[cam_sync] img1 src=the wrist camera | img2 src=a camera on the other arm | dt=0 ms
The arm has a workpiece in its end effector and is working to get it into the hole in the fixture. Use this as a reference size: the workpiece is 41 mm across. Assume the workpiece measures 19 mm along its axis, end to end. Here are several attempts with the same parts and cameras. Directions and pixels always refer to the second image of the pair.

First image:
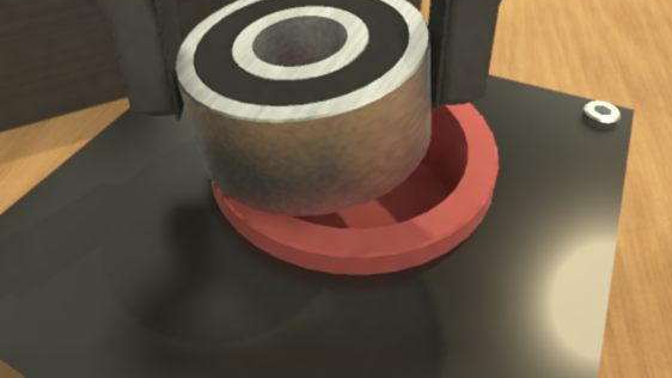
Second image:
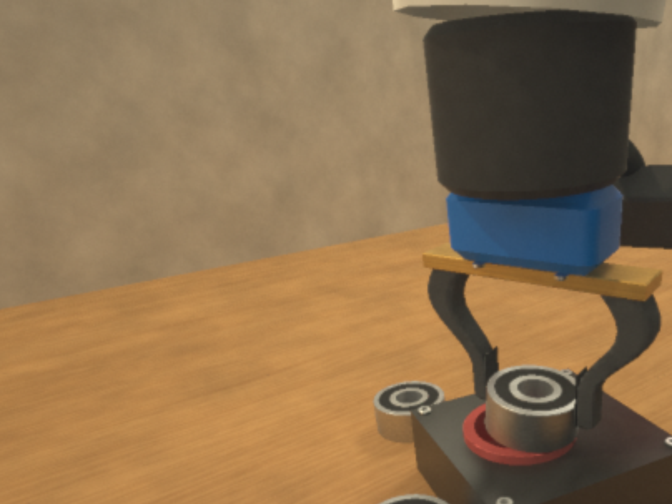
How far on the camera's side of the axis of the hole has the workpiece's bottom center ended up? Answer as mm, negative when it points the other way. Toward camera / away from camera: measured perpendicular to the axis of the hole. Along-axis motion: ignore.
3.7

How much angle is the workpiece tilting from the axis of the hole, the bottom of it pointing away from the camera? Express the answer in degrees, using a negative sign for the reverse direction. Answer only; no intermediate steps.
3
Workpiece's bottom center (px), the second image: (531, 424)

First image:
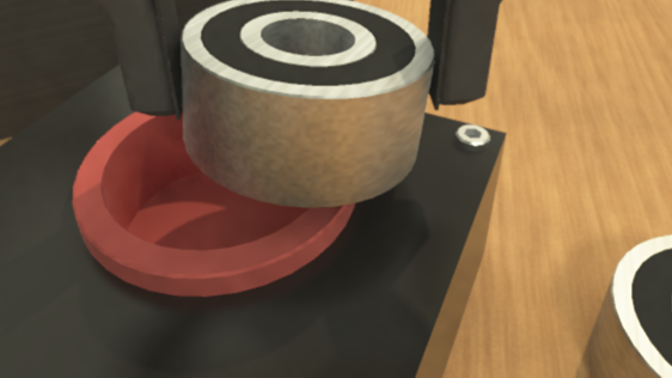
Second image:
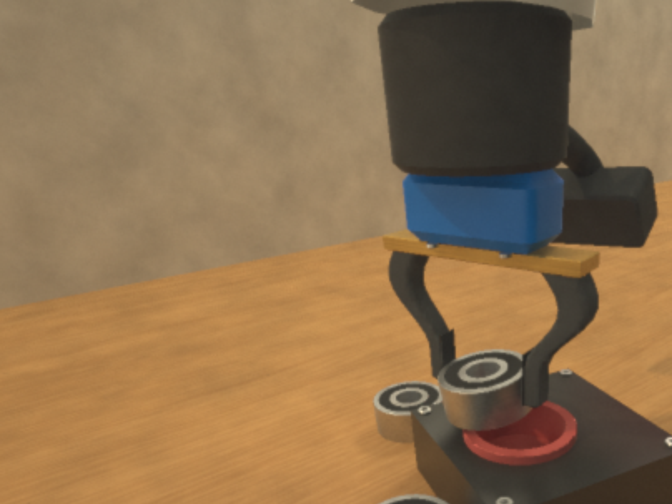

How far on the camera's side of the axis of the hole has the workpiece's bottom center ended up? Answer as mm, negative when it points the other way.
-7.7

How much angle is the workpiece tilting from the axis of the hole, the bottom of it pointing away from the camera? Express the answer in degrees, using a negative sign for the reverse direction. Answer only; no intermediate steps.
1
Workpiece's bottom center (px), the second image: (489, 405)

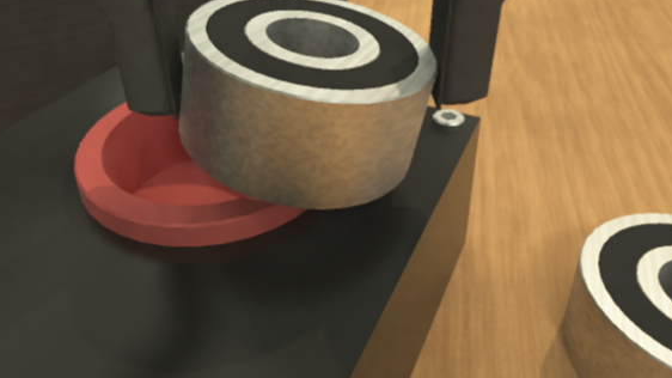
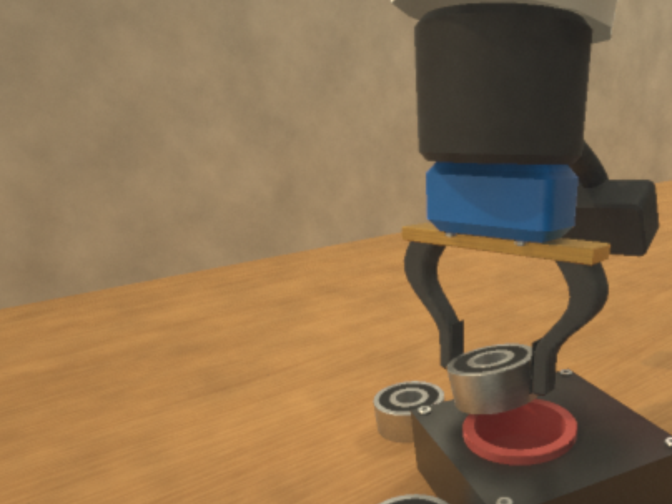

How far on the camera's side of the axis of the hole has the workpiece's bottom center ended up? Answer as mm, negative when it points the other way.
-16.4

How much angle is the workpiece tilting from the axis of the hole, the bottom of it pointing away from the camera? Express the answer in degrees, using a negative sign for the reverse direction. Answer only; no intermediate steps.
-6
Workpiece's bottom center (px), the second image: (497, 395)
